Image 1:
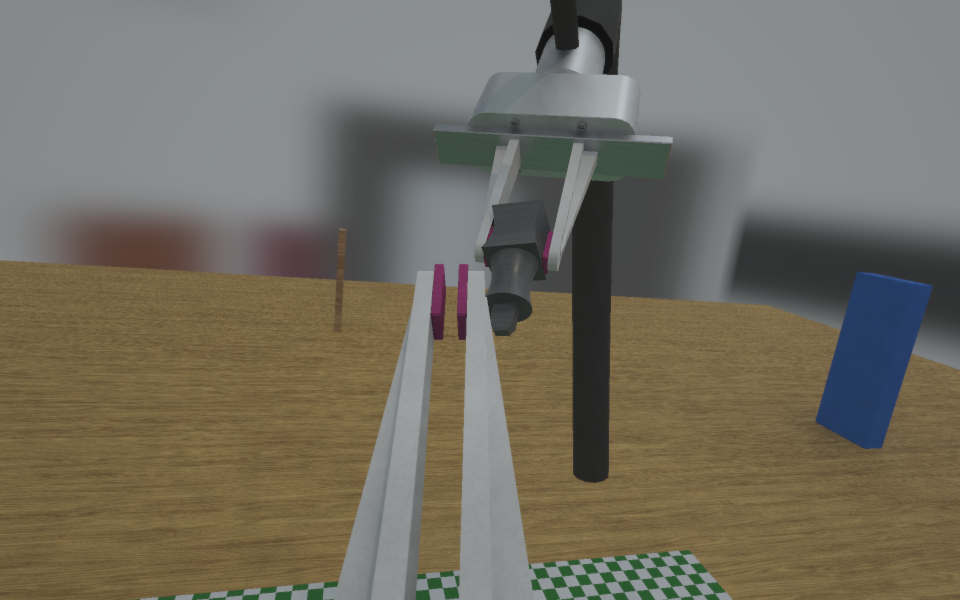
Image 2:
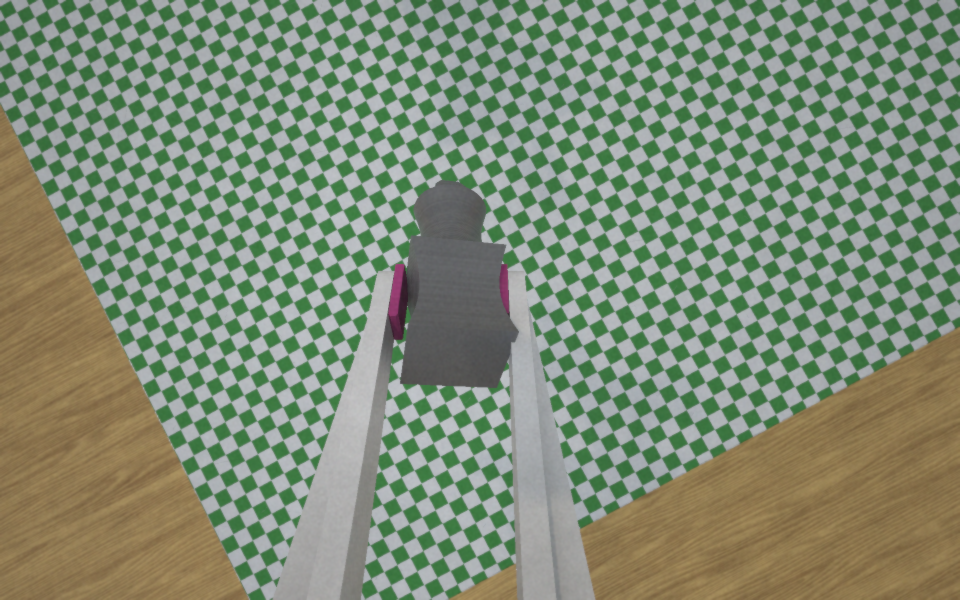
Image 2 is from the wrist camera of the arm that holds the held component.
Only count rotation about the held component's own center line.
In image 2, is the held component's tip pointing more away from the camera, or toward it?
away

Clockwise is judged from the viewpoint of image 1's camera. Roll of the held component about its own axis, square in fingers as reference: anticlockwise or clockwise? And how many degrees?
anticlockwise, 11°
